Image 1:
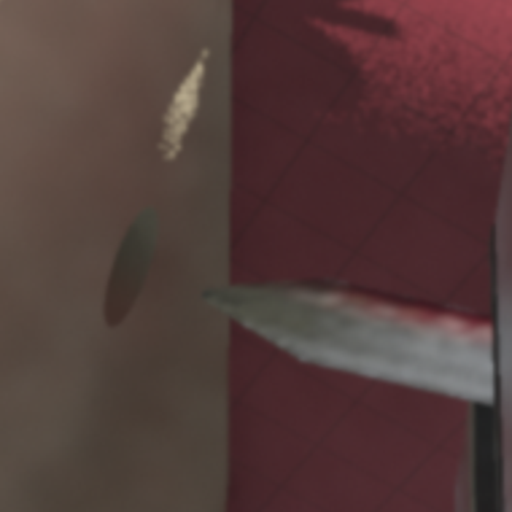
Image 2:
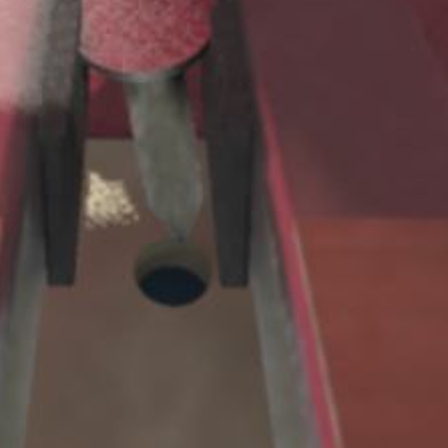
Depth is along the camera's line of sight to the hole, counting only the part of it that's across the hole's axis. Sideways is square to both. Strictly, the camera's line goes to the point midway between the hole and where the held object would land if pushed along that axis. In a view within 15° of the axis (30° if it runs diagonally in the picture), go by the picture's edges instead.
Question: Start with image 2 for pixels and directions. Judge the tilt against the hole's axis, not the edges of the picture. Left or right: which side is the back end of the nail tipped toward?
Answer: Left

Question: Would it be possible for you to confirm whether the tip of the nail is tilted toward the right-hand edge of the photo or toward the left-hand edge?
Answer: It is tilted toward the right-hand edge.

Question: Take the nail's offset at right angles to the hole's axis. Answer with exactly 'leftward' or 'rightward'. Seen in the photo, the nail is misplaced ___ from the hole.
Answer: rightward

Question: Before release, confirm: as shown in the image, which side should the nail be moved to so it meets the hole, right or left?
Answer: Left

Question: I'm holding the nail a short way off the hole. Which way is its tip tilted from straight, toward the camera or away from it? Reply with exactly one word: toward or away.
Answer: away
